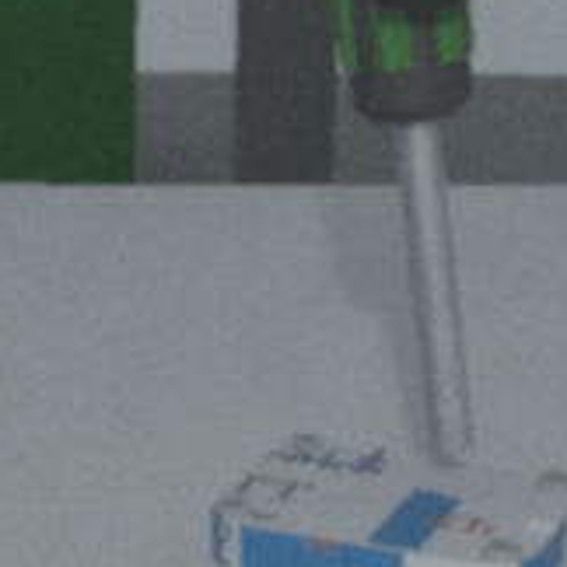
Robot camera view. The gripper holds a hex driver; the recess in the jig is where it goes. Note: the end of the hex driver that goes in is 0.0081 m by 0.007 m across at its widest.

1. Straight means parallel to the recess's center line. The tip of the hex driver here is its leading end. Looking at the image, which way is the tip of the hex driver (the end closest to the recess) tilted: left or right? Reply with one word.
right
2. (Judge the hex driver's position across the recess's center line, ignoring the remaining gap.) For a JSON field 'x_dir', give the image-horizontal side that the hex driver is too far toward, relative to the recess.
left
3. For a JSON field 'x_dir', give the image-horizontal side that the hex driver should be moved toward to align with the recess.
right
